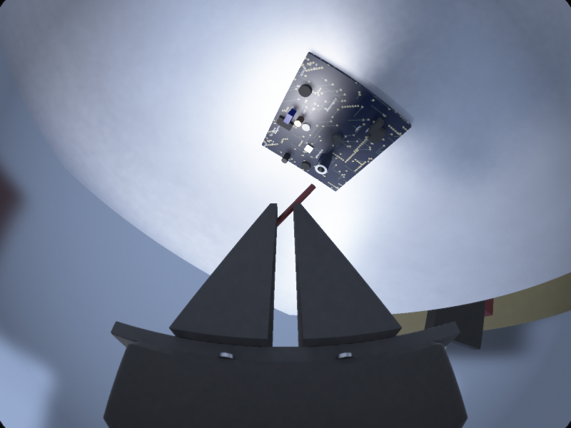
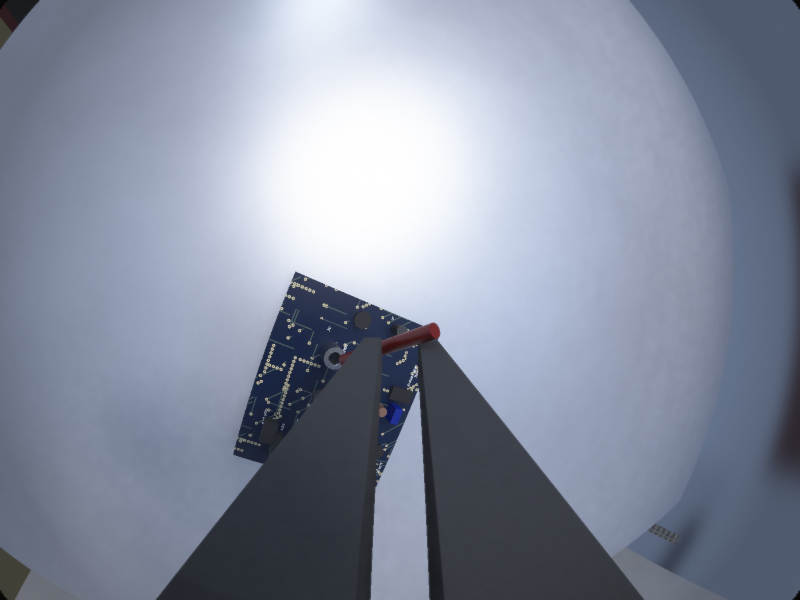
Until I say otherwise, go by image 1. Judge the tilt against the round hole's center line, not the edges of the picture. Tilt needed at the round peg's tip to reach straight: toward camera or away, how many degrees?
Away, 27°
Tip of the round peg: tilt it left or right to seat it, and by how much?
Left by 21°
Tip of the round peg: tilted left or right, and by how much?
Right by 21°
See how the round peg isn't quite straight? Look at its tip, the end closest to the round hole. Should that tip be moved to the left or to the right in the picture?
Left
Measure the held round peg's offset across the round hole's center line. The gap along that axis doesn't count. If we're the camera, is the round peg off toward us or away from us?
away from us
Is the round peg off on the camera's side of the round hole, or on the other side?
the other side
